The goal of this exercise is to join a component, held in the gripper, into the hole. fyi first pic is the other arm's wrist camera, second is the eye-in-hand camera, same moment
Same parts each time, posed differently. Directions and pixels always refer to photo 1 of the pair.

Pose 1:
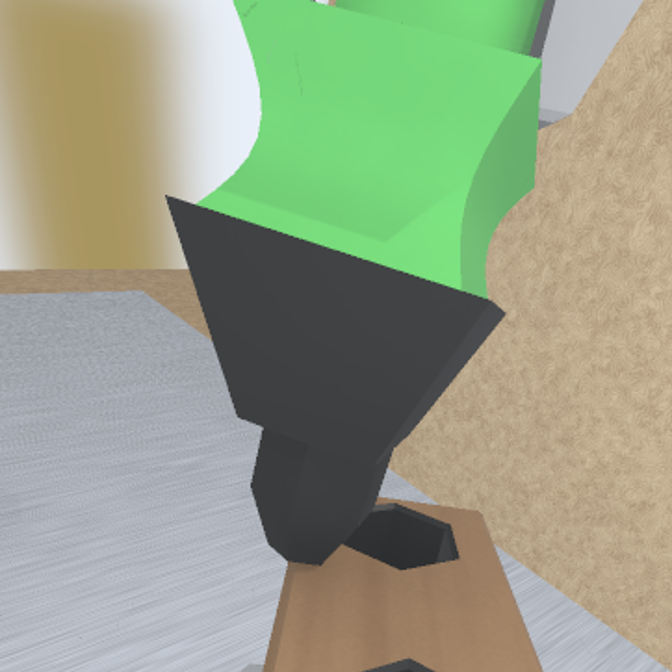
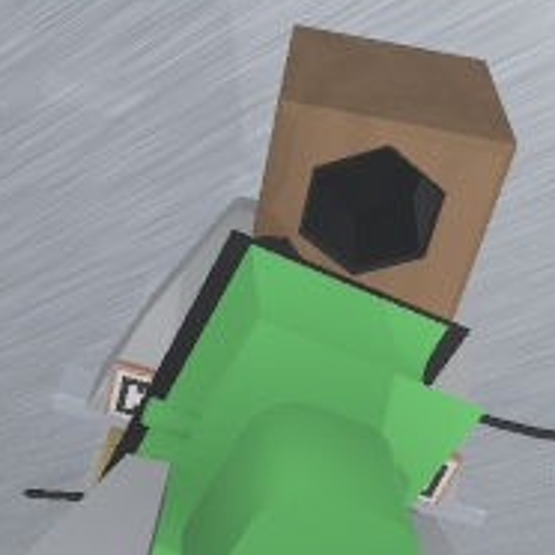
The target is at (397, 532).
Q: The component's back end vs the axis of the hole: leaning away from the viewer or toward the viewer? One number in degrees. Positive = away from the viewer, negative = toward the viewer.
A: 5
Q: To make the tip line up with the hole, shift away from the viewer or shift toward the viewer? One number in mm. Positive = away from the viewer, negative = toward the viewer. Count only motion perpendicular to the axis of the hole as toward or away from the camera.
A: 14.4
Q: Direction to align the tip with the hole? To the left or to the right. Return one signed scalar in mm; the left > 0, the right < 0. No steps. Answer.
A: -17.4
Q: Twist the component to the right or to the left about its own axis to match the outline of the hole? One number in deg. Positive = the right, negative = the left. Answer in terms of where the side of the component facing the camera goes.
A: 17
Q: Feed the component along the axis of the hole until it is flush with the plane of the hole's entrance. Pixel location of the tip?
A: (299, 556)
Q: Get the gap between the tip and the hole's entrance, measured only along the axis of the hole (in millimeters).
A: 1.5

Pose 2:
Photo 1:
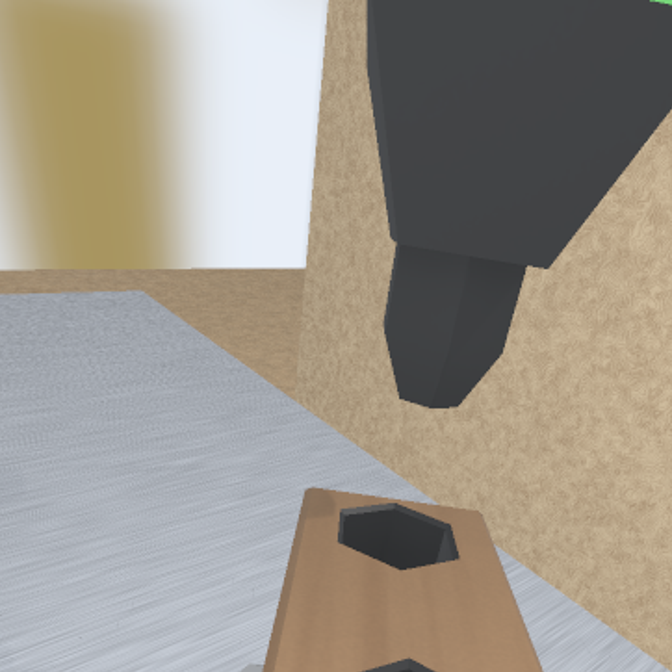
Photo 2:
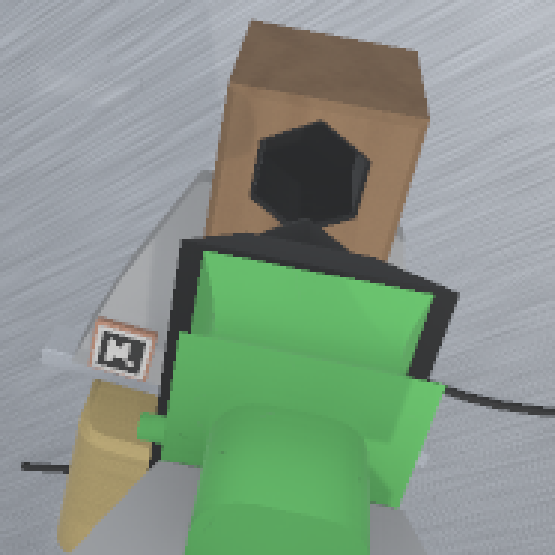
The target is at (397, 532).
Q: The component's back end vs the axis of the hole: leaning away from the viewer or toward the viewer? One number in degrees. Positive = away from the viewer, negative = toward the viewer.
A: 0
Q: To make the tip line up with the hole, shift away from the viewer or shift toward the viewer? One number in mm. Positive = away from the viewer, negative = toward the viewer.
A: 0.0
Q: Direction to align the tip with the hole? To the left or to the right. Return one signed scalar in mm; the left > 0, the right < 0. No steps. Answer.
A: 0.0
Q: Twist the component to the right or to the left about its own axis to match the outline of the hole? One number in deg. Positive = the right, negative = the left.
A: 0
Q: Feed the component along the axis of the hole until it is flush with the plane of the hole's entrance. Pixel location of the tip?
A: (397, 532)
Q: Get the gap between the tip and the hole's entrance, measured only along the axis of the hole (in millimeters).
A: 27.1

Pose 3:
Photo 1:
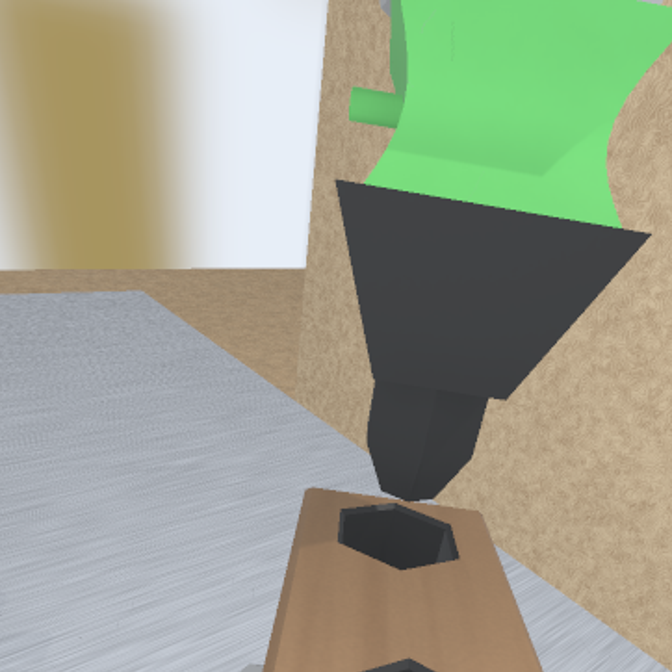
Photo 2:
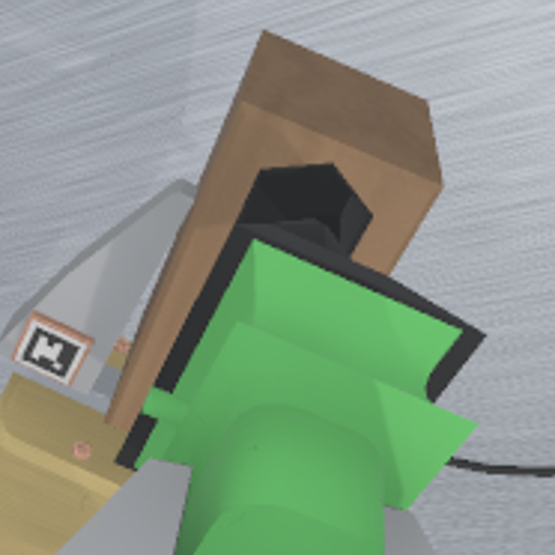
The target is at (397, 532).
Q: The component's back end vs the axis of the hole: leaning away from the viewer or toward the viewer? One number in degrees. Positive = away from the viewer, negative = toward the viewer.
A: 0
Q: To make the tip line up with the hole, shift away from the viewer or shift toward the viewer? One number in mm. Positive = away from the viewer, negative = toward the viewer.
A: -0.5
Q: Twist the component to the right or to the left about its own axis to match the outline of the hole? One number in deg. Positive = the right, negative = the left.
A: 2
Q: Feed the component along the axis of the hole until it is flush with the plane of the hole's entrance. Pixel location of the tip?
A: (397, 531)
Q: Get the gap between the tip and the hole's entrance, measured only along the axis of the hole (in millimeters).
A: 9.6

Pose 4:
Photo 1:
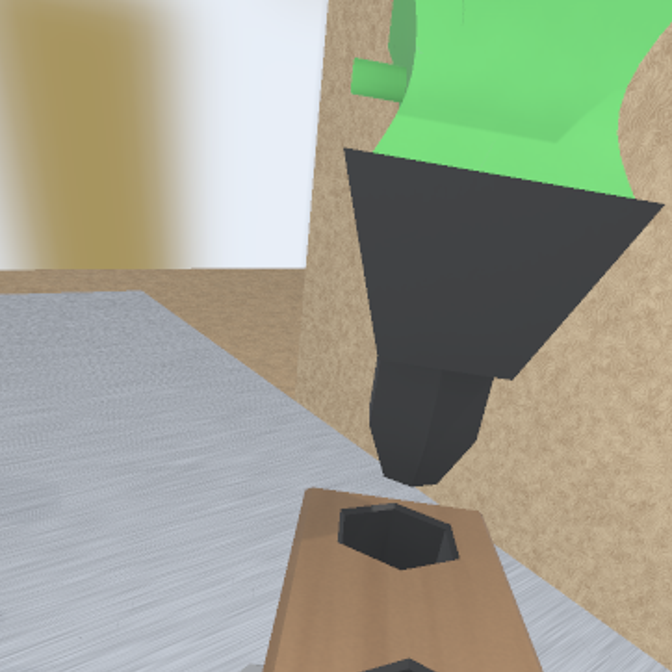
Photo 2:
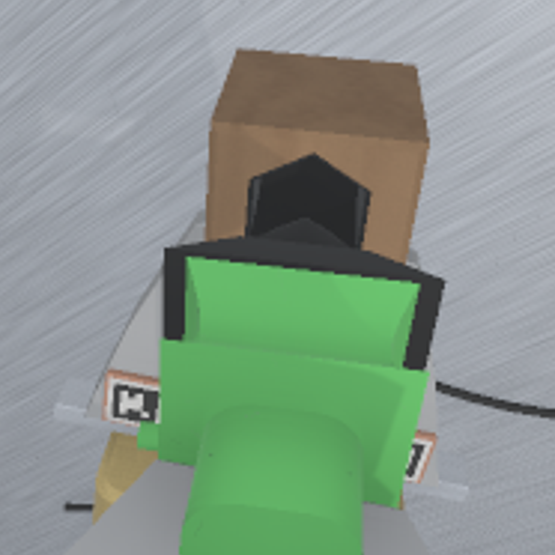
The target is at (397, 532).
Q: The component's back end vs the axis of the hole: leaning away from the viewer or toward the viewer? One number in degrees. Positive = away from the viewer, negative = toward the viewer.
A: 0
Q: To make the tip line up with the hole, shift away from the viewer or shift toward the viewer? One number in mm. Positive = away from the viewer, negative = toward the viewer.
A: -0.8
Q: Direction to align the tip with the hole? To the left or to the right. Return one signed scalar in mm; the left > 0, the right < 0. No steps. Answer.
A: -0.2
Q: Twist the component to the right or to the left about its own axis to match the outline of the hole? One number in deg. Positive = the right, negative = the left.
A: 0
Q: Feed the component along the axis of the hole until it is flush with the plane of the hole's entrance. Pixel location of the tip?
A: (397, 530)
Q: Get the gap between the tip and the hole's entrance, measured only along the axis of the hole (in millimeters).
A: 12.4
